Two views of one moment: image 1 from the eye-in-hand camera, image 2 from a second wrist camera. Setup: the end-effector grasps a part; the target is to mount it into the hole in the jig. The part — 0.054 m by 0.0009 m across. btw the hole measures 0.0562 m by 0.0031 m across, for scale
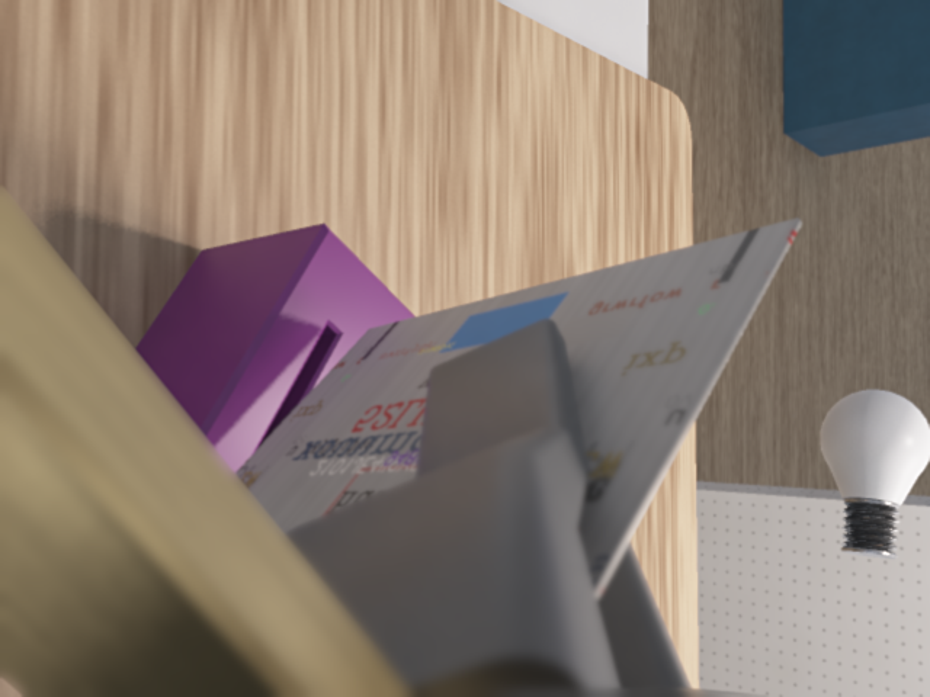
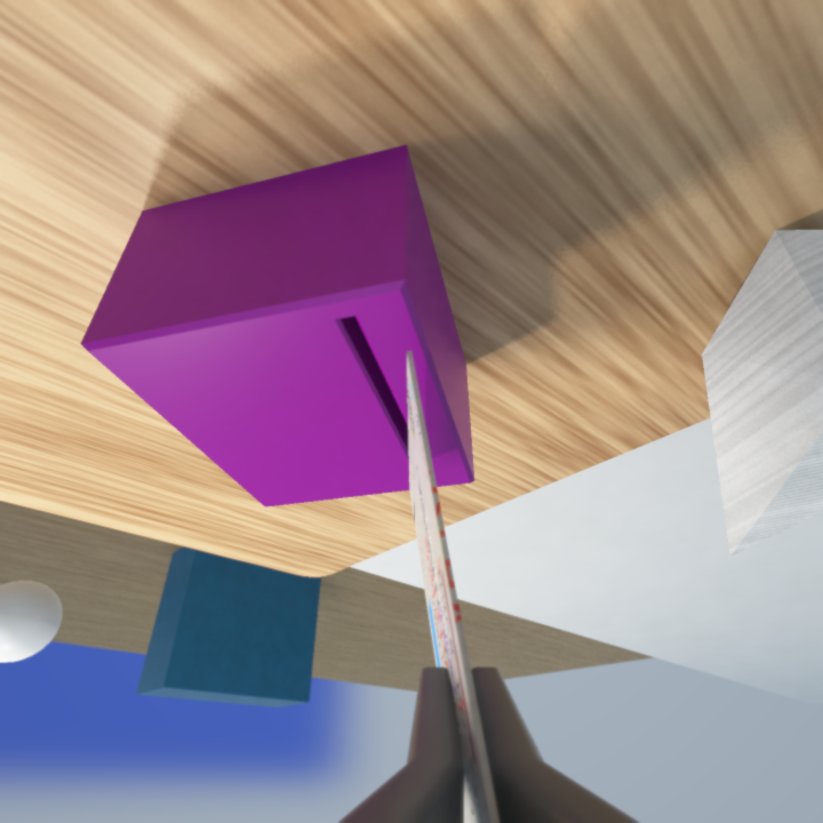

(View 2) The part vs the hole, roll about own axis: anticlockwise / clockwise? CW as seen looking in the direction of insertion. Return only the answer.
clockwise

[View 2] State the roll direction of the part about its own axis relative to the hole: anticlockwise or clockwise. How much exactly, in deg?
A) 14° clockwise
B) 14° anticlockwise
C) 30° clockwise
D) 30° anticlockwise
A

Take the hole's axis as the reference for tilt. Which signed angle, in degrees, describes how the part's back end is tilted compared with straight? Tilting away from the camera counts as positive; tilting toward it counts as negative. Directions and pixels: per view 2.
-2°

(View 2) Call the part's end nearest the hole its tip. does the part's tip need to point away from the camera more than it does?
no

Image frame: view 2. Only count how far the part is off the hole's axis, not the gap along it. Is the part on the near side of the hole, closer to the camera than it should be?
No

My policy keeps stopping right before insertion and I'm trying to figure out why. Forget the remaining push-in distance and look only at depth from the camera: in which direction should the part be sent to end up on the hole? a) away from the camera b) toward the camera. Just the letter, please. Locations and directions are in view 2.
b

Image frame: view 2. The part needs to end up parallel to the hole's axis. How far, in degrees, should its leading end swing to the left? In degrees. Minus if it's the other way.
-8

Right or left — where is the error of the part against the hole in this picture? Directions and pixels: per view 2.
Right
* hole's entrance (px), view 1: [263, 456]
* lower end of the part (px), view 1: [277, 430]
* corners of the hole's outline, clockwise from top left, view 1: [329, 324], [339, 333], [186, 610], [172, 602]
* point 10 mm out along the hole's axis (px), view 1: [298, 458]
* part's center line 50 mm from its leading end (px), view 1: [471, 406]
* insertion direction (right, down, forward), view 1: [-0.74, 0.04, 0.68]
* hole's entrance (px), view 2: [389, 405]
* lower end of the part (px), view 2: [410, 433]
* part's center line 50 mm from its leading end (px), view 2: [450, 674]
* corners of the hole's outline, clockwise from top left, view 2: [339, 321], [355, 318], [424, 463], [413, 464]
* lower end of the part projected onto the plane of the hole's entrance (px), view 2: [410, 409]
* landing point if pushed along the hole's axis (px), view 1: [255, 430]
